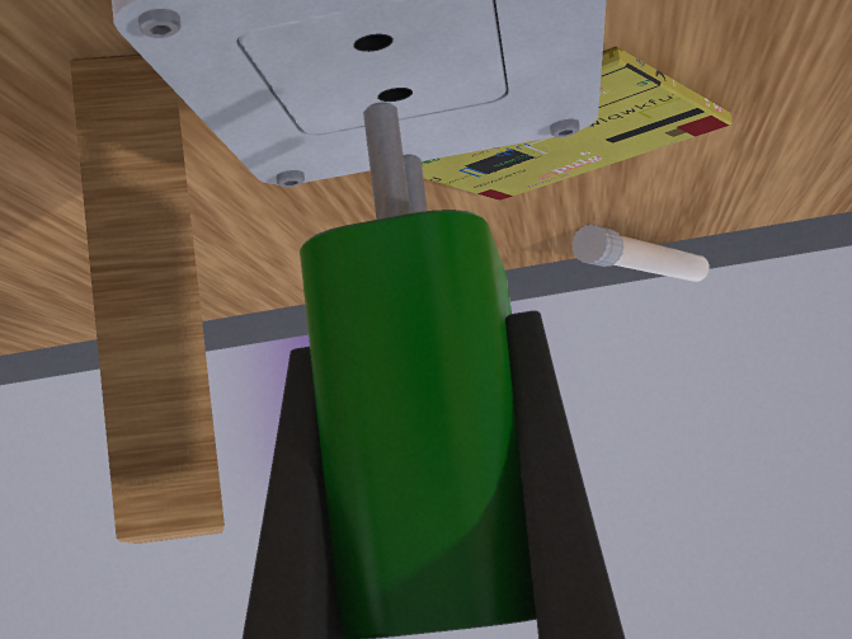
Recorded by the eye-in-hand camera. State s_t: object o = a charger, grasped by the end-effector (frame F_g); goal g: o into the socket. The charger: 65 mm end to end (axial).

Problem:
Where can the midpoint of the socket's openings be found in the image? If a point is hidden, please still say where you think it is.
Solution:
(384, 70)
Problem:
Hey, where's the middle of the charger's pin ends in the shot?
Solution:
(393, 134)
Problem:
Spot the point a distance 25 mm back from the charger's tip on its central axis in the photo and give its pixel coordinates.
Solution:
(416, 313)
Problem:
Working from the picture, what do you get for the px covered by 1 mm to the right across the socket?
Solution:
7.3
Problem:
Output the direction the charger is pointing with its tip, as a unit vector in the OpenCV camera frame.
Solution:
[-0.11, -0.97, 0.19]
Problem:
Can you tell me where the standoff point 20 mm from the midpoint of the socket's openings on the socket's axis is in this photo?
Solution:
(404, 210)
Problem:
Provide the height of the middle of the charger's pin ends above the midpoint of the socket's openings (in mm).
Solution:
9.8
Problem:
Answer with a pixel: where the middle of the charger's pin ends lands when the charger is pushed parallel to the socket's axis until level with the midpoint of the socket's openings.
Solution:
(384, 66)
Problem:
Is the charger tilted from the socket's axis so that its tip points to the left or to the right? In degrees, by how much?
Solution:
1 deg right
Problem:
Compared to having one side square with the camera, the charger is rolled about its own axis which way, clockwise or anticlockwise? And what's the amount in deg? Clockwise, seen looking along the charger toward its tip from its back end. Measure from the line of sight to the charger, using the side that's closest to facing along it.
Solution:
8 deg anticlockwise
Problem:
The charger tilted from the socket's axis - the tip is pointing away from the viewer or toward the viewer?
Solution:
Away
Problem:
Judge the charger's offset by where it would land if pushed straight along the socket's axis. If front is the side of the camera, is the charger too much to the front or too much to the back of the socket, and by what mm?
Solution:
Too much to the front, 1.3 mm.
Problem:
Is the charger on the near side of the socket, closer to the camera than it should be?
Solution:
Yes
